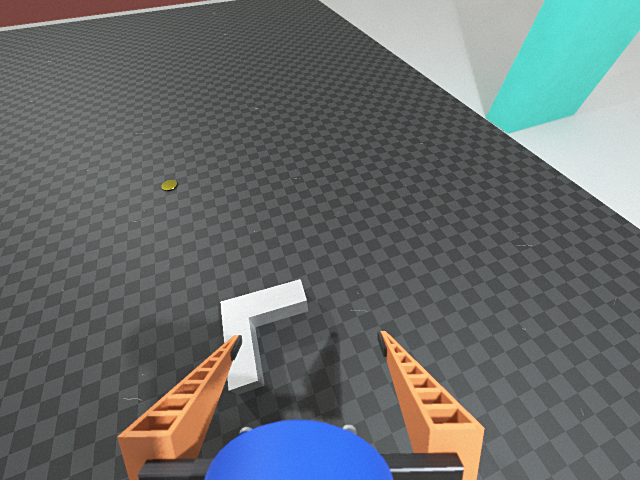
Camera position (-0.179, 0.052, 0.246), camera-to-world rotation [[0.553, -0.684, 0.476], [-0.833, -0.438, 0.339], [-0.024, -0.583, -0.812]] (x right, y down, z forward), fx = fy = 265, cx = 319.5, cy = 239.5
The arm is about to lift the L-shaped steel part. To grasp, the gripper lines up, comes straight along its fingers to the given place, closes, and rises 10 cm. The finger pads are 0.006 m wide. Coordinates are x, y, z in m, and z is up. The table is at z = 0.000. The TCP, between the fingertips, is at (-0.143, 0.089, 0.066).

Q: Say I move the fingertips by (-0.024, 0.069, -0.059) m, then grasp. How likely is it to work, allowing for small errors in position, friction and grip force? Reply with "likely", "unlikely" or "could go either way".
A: likely

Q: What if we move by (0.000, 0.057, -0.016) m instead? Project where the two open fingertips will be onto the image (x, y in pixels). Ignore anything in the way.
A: (194, 303) and (308, 300)

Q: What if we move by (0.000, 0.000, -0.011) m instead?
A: (246, 343) and (374, 339)

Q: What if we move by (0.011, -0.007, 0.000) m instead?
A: (261, 331) and (394, 327)

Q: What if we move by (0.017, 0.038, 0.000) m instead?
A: (221, 289) and (341, 286)
